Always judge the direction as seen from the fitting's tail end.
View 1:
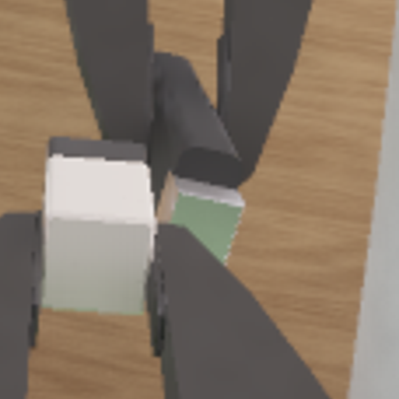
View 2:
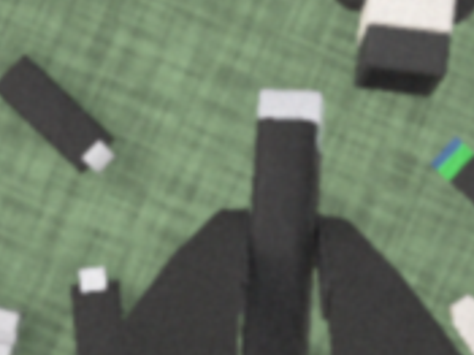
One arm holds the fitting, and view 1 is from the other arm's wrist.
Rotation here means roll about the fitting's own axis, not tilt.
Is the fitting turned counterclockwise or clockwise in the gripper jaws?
counterclockwise
